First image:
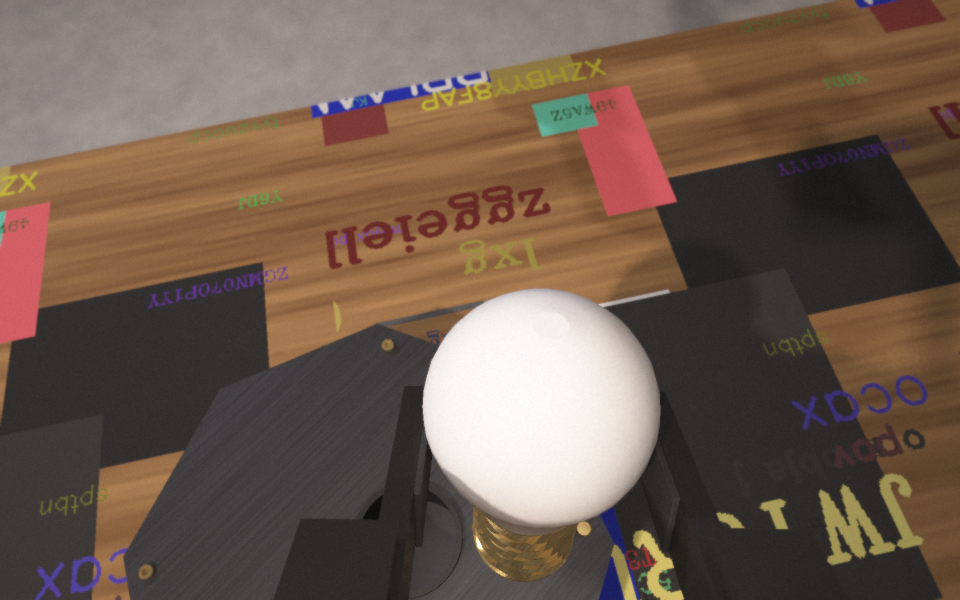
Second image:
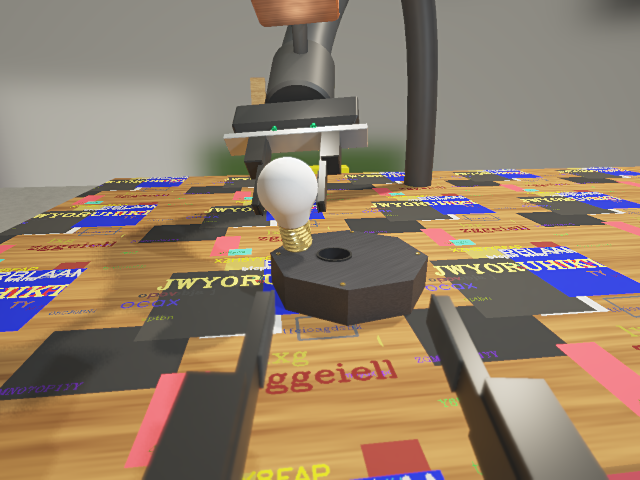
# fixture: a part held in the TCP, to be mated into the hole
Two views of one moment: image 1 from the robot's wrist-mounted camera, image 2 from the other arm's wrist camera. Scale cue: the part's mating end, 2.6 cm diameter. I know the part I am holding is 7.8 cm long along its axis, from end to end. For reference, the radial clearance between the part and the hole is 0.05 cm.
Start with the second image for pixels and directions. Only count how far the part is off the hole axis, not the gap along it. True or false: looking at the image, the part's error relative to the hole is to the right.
False
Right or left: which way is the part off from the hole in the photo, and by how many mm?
Left, 31.1 mm
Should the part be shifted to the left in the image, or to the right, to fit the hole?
It should be shifted to the right.
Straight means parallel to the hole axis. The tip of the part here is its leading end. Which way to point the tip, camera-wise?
Toward the camera.
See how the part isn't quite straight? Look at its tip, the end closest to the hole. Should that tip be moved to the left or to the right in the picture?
Left
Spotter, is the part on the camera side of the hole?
No
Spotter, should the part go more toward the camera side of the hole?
Yes
